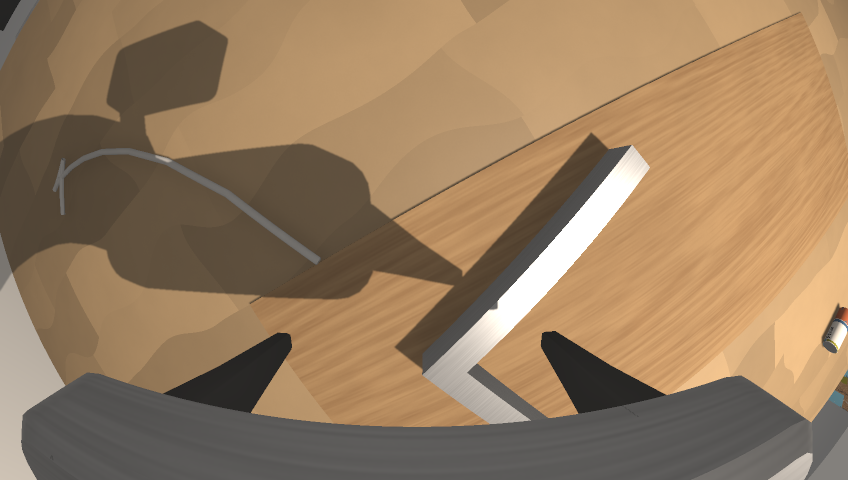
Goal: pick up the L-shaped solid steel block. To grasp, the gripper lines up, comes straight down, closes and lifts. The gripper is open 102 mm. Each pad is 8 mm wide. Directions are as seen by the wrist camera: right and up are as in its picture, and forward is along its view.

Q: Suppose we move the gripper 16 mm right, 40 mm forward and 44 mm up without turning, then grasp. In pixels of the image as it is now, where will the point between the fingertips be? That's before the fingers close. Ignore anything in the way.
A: (448, 232)

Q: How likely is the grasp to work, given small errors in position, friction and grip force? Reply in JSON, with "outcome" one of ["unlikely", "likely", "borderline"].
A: {"outcome": "unlikely"}
